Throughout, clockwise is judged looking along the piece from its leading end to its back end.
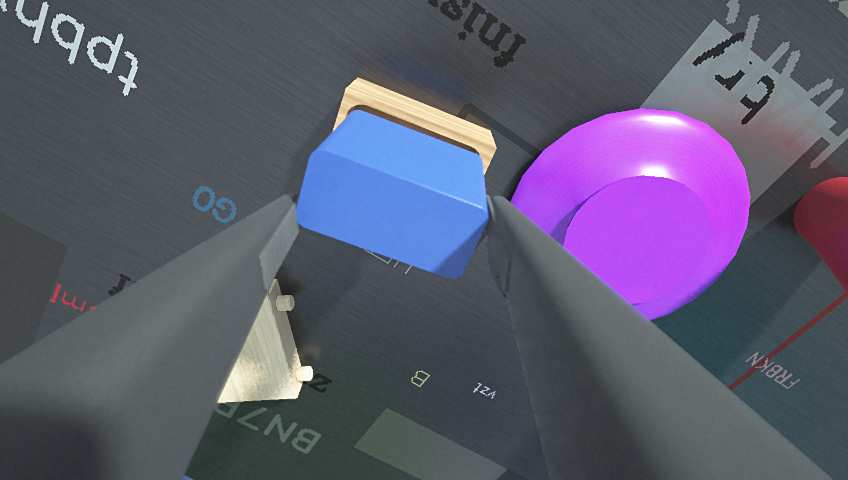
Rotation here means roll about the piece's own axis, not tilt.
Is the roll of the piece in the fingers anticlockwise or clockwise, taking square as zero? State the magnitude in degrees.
19 degrees anticlockwise
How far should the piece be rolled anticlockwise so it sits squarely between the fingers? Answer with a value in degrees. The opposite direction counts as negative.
-19
